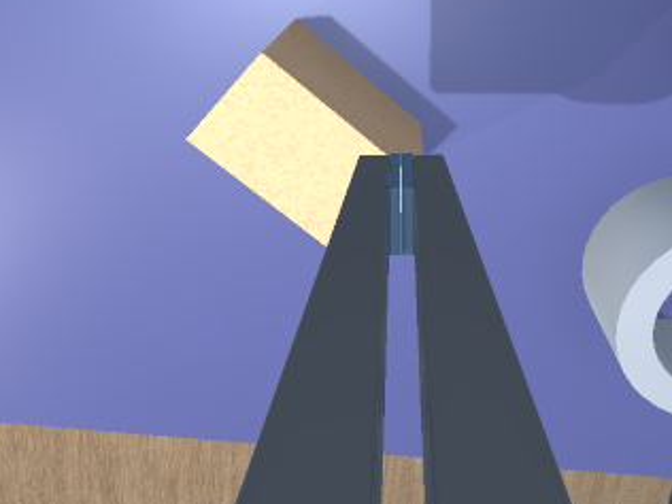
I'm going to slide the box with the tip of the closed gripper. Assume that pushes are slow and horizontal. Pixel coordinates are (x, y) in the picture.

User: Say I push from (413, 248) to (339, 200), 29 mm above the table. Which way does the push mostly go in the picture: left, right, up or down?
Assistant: left

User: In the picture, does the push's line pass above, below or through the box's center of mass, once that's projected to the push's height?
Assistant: Below it

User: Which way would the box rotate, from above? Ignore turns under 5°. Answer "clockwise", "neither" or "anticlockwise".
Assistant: clockwise
